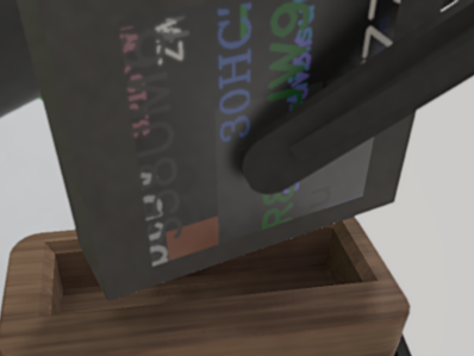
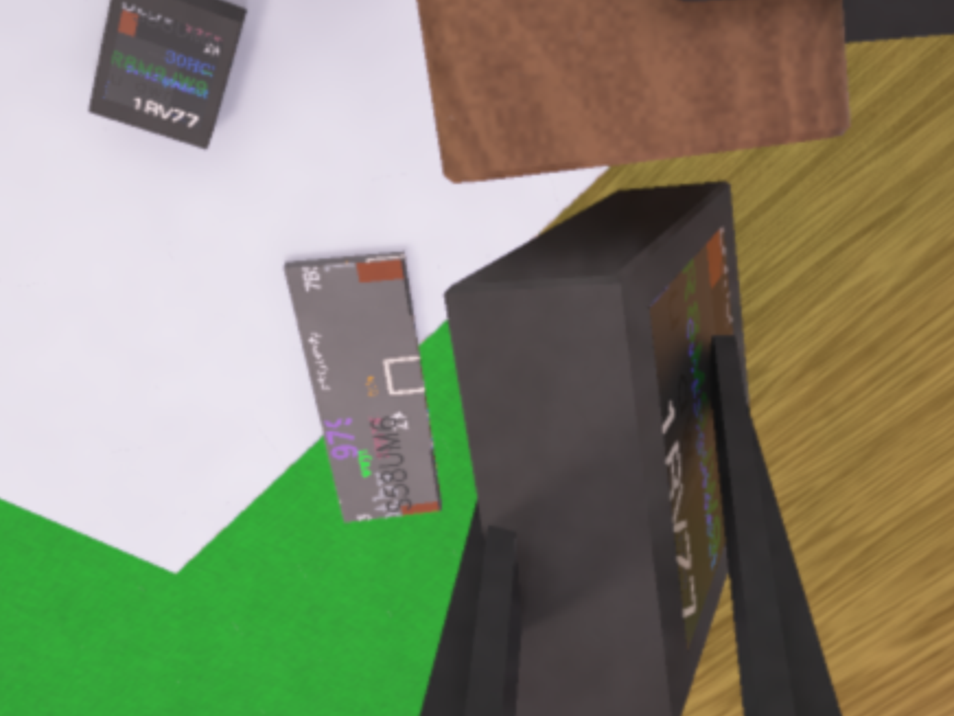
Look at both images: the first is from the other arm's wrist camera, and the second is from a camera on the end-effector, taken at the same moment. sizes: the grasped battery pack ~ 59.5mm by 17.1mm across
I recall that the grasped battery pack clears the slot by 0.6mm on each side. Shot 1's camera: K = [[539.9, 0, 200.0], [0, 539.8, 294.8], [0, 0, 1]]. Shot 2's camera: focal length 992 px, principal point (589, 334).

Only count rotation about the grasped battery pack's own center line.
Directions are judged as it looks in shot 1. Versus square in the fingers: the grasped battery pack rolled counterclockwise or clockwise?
counterclockwise

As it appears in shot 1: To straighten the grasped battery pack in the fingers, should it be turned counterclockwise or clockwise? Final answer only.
clockwise

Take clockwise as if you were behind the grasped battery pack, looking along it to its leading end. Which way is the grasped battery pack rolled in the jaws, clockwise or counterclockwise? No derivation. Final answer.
counterclockwise

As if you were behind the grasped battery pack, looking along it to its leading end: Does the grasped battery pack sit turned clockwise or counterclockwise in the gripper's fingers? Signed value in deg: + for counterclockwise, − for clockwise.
15
